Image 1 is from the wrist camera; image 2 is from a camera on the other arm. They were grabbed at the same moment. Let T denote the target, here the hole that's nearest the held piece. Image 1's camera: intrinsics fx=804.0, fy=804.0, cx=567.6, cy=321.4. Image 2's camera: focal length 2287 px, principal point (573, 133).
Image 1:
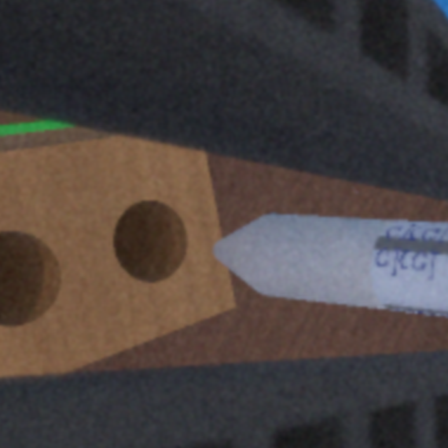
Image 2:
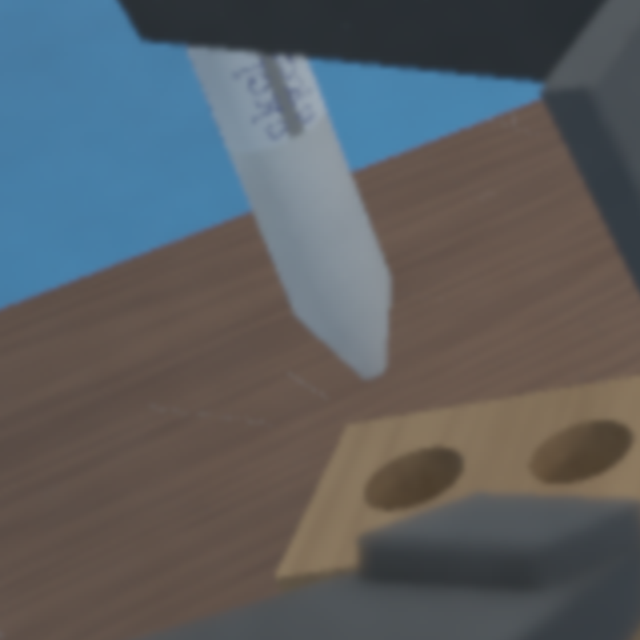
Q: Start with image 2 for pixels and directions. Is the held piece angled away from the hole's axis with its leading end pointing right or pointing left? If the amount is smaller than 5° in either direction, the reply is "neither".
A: neither
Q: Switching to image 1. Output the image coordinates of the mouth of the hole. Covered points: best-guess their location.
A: (152, 241)
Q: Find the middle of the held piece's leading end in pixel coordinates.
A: (221, 250)
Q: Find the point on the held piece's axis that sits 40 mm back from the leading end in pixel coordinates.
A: (395, 265)
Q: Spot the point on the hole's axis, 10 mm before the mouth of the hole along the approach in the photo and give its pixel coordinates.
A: (187, 244)
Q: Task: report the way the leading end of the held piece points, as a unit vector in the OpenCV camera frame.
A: [-0.90, -0.10, 0.43]
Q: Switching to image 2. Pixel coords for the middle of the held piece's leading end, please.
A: (373, 371)
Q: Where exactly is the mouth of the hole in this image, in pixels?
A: (413, 478)
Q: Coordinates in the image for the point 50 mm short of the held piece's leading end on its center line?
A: (252, 68)
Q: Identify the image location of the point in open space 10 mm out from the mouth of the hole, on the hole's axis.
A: (391, 423)
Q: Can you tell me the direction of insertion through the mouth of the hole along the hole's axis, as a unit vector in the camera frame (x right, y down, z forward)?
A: [0.30, 0.87, 0.39]
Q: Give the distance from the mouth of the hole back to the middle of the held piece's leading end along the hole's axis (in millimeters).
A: 19 mm
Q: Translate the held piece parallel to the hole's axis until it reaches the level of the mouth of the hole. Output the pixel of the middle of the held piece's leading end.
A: (415, 475)
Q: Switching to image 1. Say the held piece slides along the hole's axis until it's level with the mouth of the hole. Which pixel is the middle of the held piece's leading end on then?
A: (152, 244)
